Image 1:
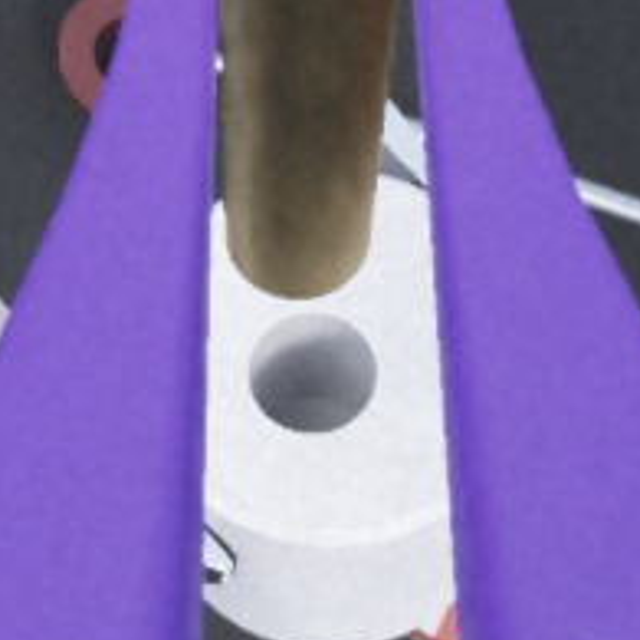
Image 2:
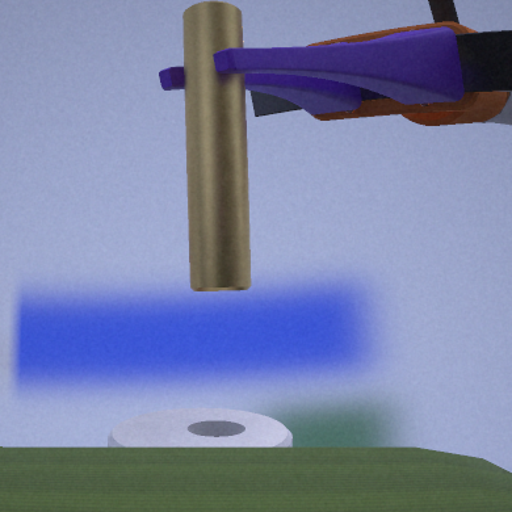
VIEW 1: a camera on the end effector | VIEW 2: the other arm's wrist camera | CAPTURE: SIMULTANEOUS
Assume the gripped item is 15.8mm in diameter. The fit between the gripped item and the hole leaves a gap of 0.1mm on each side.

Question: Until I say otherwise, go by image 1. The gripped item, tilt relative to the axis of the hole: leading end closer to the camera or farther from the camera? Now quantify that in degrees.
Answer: 1° closer

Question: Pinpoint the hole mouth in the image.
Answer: x=312, y=372

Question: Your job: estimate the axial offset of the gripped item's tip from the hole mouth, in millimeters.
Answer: 37.6

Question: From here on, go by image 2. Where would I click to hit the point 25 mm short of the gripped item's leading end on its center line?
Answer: x=218, y=195

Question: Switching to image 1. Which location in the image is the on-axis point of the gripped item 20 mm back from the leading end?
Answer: x=302, y=146

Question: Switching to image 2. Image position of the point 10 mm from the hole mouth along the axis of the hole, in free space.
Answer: x=216, y=392

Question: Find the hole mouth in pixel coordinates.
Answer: x=216, y=428

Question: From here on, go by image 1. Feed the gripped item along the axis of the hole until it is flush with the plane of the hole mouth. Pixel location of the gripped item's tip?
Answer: x=299, y=372

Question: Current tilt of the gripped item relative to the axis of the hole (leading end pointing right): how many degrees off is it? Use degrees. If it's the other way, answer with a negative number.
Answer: -2

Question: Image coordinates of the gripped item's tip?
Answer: x=297, y=237

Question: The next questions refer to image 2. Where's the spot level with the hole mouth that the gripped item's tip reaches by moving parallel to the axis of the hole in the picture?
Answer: x=220, y=429

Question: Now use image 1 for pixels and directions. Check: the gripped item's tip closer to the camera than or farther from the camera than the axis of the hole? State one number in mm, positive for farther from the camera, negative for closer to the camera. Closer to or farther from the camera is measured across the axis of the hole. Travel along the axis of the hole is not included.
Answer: 0.1

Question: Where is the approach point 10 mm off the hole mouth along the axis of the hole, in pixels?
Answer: x=312, y=340

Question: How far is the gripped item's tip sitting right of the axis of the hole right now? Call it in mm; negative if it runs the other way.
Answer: -1.6

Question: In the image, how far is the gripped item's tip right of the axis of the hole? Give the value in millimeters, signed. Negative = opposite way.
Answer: -1.6

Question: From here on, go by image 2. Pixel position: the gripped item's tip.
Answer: x=220, y=290
